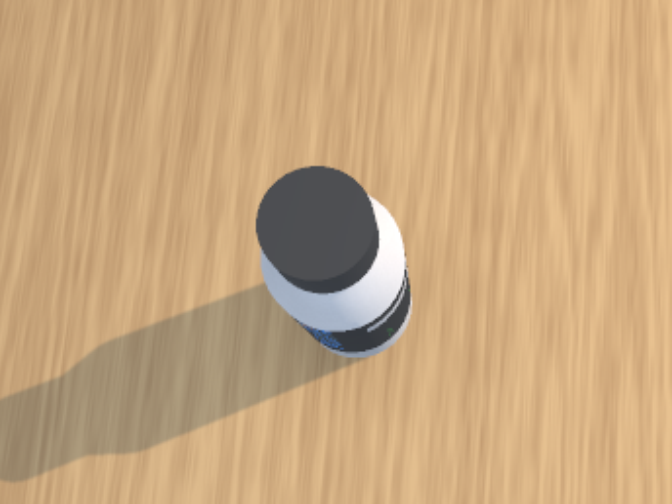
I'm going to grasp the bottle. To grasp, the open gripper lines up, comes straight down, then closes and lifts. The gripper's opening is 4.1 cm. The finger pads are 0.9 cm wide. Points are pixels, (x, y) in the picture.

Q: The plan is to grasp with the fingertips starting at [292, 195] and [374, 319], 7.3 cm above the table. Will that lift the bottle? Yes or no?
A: Yes
